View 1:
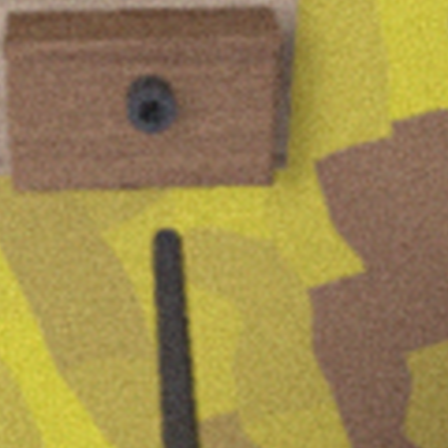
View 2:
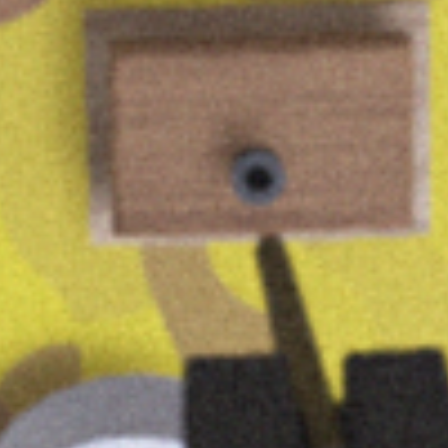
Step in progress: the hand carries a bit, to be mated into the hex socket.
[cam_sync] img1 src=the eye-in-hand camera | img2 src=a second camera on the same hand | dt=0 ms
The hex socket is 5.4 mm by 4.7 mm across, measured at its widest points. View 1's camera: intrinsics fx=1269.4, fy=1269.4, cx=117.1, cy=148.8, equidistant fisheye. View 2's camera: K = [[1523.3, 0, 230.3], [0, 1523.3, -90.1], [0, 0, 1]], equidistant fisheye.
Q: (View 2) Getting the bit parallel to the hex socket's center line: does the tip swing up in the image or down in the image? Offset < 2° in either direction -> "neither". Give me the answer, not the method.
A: neither
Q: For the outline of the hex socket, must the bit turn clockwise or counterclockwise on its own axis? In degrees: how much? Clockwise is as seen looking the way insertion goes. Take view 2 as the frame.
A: Unclear from this view: somewhere between 18° clockwise and 17° counterclockwise. A closer look or another angle would help.
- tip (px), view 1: (166, 237)
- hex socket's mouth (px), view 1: (151, 112)
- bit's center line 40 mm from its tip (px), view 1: (179, 416)
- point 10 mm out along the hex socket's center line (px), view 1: (154, 140)
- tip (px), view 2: (270, 248)
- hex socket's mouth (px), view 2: (258, 179)
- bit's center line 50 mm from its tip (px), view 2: (300, 362)
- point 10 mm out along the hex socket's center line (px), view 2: (261, 192)
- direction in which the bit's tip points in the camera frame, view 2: [-0.04, -0.02, 1.00]
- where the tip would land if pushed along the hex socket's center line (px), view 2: (258, 185)
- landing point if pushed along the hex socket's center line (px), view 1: (152, 107)
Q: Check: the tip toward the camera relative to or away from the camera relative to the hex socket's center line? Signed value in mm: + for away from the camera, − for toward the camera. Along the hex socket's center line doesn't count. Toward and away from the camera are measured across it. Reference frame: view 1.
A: -1.0
